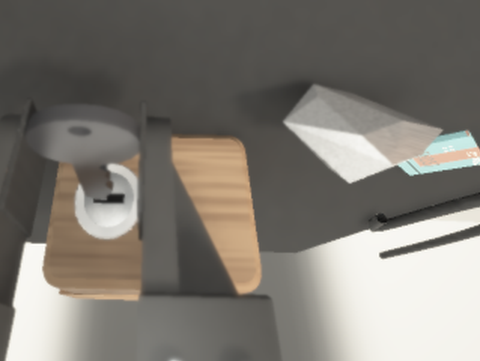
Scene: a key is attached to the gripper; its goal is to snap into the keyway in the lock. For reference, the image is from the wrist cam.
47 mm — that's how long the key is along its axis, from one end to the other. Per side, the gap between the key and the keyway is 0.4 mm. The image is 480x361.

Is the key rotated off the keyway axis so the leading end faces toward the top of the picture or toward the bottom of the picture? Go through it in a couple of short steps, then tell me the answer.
Leading end at (102, 195)
30 mm back along its center line: (89, 151)
If it were straight, that would be at (88, 157)
The difference has a component of 6.5 px toward the top of the picture
At about 5.3 px/mm, that's 6.5 / 5.3 = 1.2 mm
Its rear end leans asin(1.2 / 30) = 2° that way, so its leading end points toward the bottom of the picture
Answer: Down
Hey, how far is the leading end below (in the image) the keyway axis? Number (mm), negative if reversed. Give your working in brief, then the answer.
Leading end at (102, 195), keyway at (108, 198)
Gap along the axis ≈ 10.3 mm
Pushed straight in, it lands at (105, 204)
Its miss has a component of 6.5 px toward the bottom of the picture
Scale that way ≈ 4.0 px/mm
Offset = 6.5 / 4.0 = 1.6 mm
Answer: 1.6
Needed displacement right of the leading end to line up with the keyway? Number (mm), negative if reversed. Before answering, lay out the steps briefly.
Leading end at (102, 195), keyway at (108, 198)
Gap along the axis ≈ 10.3 mm
Pushed straight in, it lands at (105, 204)
Its miss has a component of 2.8 px left
Scale that way ≈ 3.62 px/mm
Offset = 2.8 / 3.62 = 0.8 mm
Answer: 0.8
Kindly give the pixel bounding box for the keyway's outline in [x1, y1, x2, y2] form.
[92, 193, 124, 204]
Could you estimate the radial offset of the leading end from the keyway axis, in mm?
1.8 mm
